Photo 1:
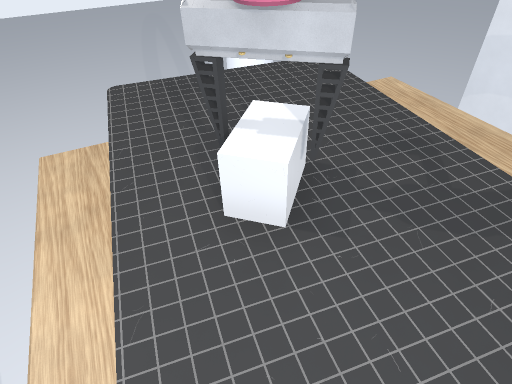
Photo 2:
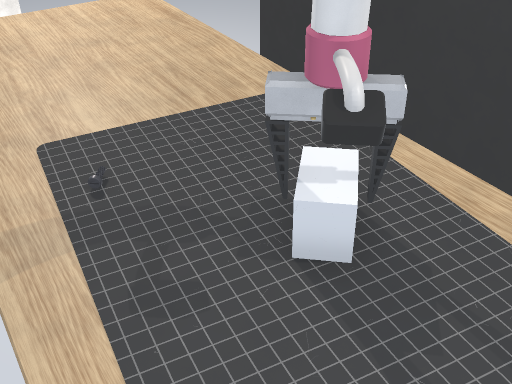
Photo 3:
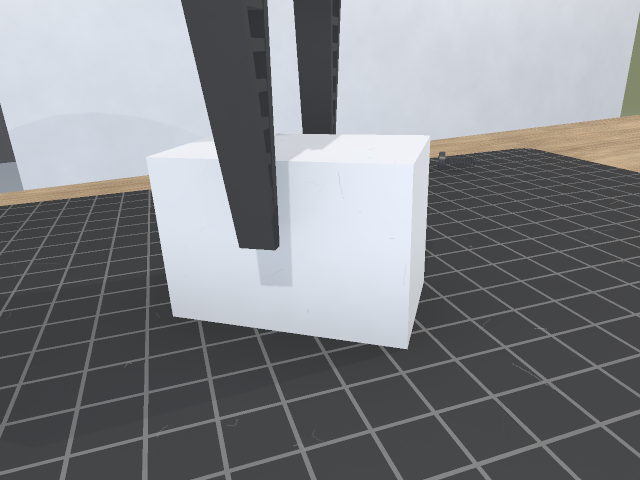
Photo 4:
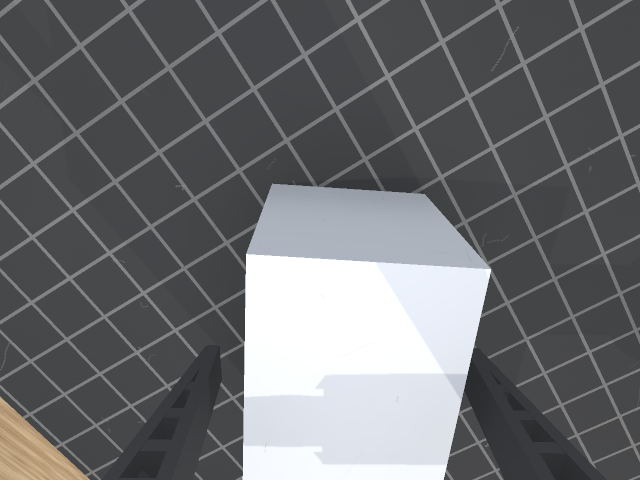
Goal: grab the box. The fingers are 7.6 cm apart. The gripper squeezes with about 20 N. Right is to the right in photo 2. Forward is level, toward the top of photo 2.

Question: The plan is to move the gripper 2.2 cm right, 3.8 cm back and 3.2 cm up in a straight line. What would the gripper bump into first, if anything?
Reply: The box
